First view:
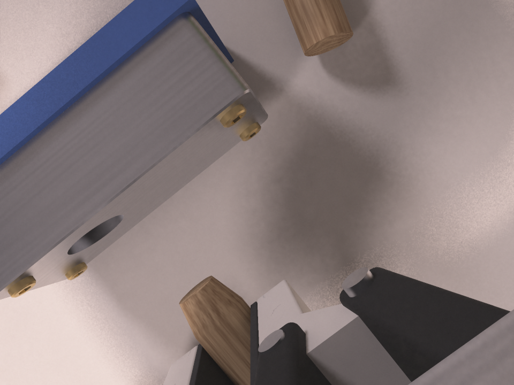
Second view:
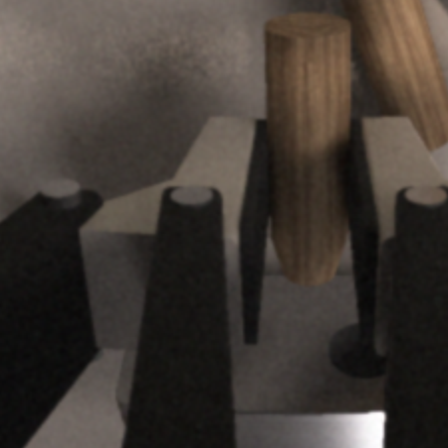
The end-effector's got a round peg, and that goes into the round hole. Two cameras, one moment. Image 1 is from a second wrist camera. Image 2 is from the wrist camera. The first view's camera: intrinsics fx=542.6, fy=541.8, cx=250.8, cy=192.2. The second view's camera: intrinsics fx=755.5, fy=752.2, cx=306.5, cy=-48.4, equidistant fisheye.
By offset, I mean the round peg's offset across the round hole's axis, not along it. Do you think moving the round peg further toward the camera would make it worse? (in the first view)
Yes
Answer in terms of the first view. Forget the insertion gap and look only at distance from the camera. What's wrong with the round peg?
Too close to the camera.
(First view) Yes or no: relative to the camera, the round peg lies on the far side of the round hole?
No
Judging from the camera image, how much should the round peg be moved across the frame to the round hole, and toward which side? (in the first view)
9.3 mm toward the left
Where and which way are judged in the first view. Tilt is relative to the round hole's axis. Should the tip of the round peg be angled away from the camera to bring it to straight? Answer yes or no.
yes
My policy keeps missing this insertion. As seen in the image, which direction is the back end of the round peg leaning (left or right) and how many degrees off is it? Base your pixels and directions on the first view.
Right, 3 degrees
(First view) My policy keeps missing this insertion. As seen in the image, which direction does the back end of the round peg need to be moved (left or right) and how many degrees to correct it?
Left, 3 degrees
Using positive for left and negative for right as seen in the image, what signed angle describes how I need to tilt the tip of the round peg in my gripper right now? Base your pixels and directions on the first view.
-3°
